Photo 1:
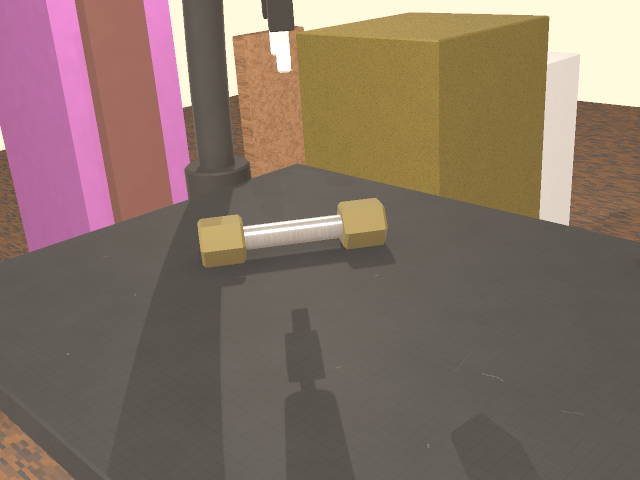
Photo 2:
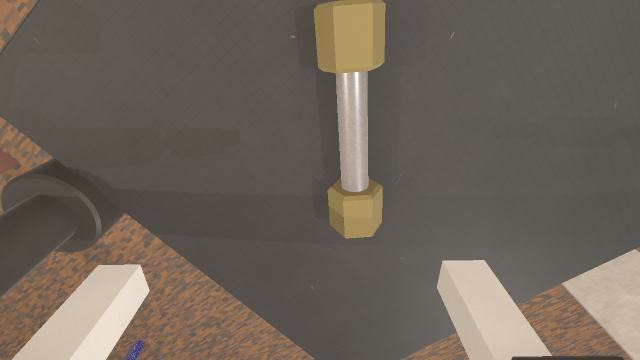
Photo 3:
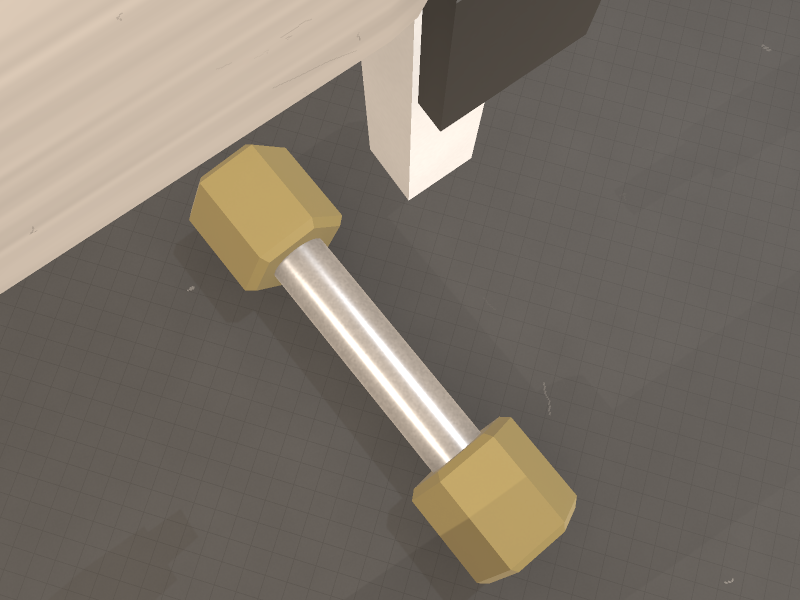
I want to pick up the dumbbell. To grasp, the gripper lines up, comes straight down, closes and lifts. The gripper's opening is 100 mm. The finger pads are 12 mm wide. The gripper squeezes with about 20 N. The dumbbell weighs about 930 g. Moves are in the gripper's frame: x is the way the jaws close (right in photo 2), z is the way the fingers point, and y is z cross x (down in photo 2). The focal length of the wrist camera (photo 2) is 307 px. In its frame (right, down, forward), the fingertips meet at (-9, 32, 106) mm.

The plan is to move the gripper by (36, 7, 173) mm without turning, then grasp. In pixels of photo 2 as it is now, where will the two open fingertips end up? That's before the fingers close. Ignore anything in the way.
(292, 133) and (408, 131)

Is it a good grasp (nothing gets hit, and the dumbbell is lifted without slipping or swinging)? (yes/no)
yes
